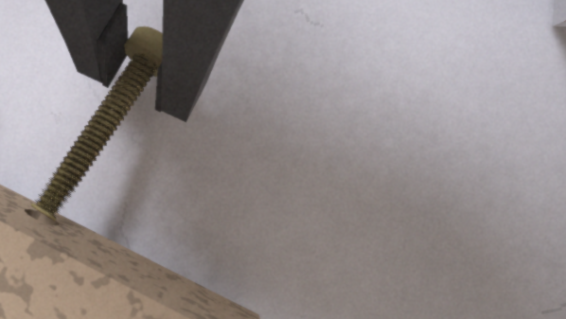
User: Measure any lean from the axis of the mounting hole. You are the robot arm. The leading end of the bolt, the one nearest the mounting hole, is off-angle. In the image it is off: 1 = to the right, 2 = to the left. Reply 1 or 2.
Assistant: 2

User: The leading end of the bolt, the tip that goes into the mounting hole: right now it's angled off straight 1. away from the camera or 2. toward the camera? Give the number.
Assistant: 2

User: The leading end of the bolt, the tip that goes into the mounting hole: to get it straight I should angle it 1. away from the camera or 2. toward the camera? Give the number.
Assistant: 1
